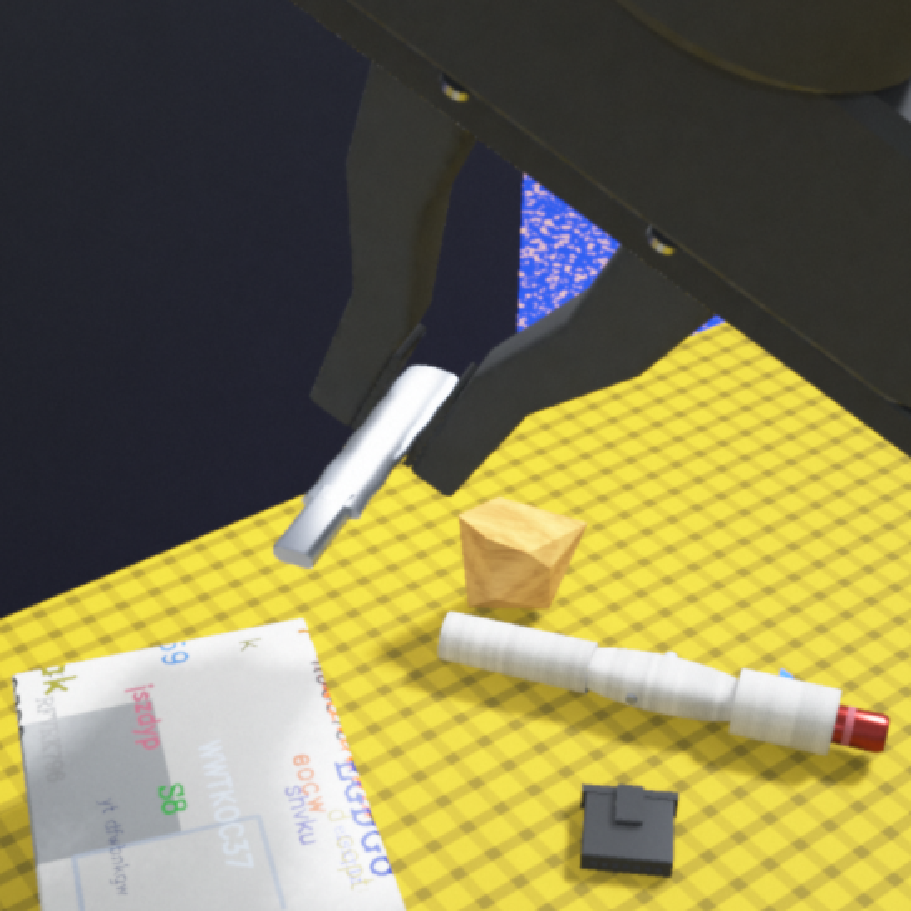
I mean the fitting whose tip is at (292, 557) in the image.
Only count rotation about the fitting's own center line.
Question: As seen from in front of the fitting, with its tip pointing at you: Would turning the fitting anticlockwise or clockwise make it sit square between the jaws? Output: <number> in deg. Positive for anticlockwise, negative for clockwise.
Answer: -32
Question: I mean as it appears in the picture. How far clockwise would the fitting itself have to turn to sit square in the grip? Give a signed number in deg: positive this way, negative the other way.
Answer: 32
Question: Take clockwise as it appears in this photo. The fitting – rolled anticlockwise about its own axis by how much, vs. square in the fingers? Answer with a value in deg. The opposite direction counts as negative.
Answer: 32
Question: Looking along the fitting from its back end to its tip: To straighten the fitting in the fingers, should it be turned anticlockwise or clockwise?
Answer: anticlockwise
